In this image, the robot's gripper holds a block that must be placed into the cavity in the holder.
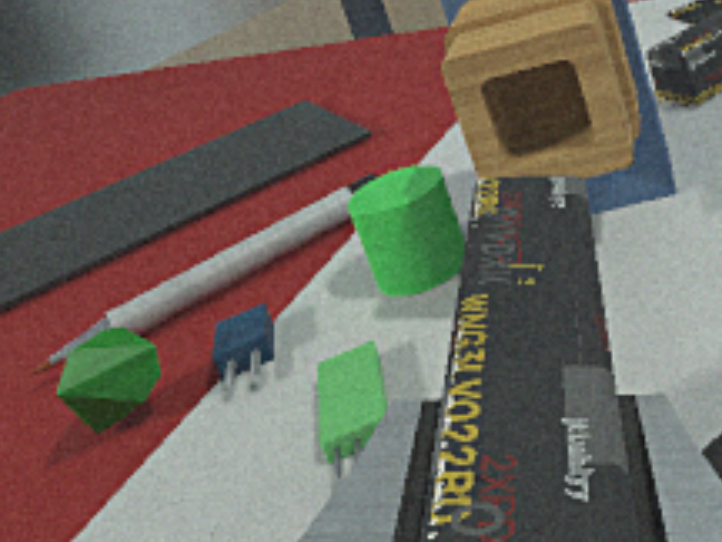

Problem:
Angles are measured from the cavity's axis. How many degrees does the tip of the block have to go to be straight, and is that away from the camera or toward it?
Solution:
3°, toward the camera

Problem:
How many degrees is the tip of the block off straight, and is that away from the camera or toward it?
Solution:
3°, away from the camera

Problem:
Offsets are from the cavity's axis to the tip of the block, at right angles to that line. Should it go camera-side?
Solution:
Yes.

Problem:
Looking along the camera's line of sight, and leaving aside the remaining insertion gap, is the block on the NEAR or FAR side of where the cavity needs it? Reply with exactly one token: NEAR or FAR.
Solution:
FAR

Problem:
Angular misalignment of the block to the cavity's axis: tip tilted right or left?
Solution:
Left

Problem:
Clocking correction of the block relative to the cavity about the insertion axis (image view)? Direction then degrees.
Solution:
CCW 16 deg
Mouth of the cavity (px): (538, 114)
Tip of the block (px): (530, 228)
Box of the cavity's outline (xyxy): [477, 56, 598, 169]
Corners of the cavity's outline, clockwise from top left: (477, 81), (572, 56), (598, 146), (506, 169)
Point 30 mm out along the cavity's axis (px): (526, 185)
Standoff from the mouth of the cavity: 31.6 mm
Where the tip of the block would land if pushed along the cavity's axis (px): (542, 146)
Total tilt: 5°
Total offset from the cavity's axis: 6.6 mm
